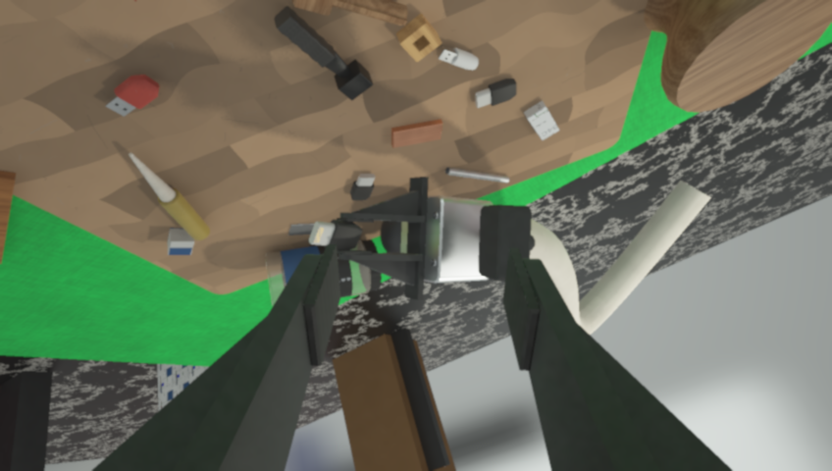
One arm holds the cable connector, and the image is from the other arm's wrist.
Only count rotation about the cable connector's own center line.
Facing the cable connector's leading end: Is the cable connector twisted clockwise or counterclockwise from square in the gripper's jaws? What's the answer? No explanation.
clockwise
